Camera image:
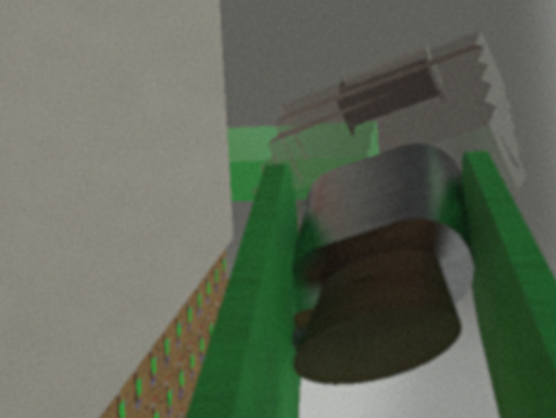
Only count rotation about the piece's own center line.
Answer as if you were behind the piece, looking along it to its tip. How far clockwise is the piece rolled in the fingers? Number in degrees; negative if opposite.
-19

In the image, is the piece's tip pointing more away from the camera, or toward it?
away
